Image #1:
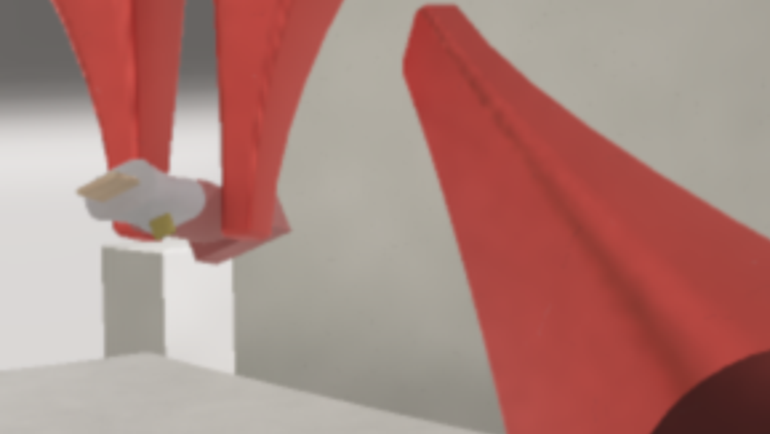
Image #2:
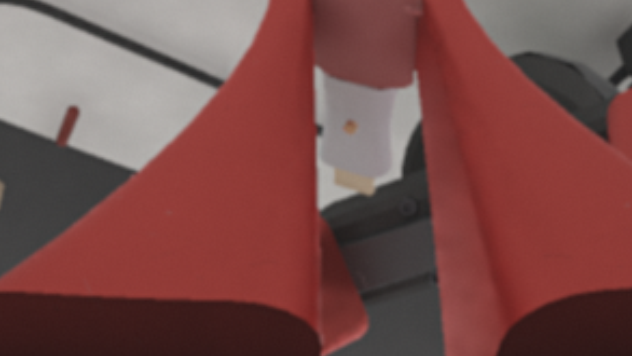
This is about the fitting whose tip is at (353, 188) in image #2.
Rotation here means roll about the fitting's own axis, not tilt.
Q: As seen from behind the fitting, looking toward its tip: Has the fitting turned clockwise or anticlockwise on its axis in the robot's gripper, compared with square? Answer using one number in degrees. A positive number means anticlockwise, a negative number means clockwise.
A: -23

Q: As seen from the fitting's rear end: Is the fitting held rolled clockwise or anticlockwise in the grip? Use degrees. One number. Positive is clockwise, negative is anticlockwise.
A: 23

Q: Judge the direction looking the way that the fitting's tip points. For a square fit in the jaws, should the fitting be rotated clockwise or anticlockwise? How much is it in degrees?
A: Anticlockwise, 23°

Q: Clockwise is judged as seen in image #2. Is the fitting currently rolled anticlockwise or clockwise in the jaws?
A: Clockwise
